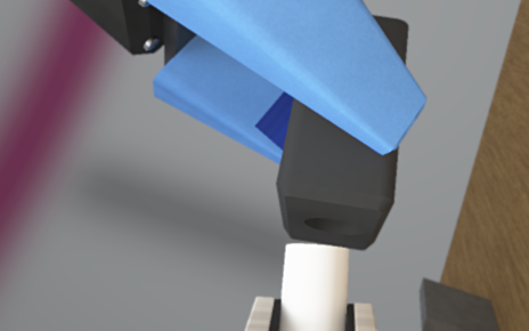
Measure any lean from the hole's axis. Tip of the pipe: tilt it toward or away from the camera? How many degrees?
Away, 6.3°
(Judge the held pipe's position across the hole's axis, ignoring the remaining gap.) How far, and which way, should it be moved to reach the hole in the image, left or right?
3.3 mm right
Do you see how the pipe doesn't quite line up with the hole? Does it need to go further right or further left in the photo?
It needs to go further right.
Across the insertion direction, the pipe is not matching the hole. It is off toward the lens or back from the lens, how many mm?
Toward the lens, 2.6 mm.
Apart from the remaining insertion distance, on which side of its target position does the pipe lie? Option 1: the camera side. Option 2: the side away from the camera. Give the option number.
1
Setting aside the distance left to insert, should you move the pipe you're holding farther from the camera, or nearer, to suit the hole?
Farther
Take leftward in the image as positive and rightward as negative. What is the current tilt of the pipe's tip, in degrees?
5.4°
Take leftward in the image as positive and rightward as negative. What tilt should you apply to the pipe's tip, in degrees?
-5.4°
